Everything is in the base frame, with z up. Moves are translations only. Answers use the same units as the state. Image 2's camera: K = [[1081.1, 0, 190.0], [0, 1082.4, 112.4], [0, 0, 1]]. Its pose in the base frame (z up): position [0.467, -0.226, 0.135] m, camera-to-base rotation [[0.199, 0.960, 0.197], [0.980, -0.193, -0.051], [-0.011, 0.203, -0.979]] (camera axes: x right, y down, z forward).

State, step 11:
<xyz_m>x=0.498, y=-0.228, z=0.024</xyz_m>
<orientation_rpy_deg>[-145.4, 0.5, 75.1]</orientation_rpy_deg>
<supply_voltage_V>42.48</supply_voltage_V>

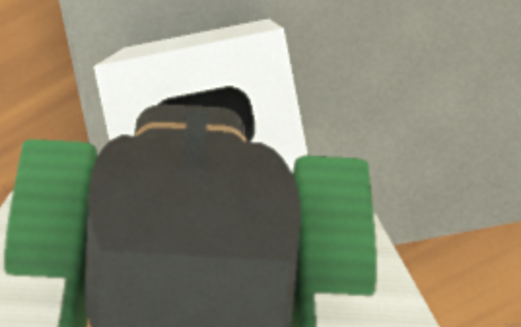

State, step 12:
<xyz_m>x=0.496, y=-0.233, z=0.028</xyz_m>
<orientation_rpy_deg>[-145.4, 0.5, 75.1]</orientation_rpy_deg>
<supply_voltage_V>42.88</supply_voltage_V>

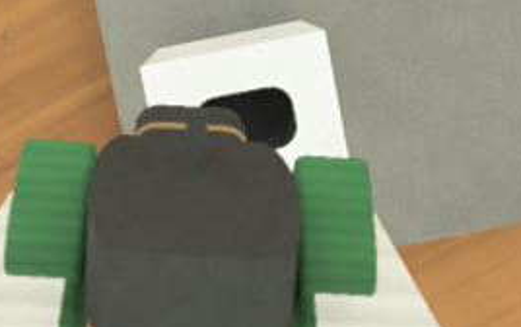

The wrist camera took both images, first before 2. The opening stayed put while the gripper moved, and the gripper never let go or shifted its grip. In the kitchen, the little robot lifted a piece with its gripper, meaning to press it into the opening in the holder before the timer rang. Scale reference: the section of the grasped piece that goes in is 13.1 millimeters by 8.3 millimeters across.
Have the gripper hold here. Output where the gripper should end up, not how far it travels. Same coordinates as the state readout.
x=0.496, y=-0.233, z=0.028
